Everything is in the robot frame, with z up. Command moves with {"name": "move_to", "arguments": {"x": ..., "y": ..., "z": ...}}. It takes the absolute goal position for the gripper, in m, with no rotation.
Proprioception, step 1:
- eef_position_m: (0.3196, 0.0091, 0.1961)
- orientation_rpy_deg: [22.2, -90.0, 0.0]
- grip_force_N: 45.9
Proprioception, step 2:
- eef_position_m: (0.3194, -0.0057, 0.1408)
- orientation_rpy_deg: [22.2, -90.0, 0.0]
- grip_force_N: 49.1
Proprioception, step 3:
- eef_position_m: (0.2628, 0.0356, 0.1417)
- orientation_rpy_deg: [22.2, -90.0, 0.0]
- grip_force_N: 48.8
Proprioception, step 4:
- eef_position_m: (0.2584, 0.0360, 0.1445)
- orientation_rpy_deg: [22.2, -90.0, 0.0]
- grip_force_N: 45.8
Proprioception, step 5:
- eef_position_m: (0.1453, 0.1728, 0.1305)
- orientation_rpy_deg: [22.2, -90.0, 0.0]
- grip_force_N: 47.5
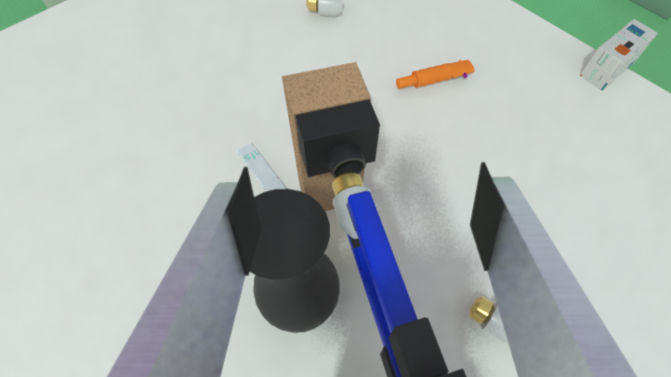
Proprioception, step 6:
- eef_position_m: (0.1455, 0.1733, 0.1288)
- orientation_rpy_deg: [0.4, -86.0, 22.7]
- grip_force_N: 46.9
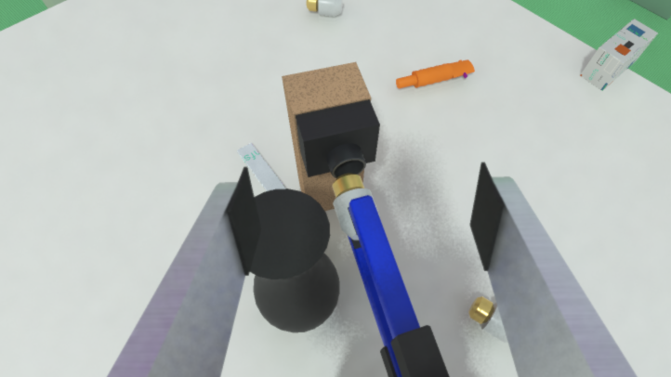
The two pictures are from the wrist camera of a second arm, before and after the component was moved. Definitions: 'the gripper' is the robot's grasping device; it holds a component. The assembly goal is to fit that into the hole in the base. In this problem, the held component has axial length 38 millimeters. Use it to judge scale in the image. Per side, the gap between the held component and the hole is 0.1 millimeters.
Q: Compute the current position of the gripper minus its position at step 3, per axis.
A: (-0.1173, 0.1377, -0.0129)
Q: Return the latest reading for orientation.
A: [0.4, -86.0, 22.7]
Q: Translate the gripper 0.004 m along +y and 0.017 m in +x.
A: {"name": "move_to", "arguments": {"x": 0.1625, "y": 0.1773, "z": 0.1288}}
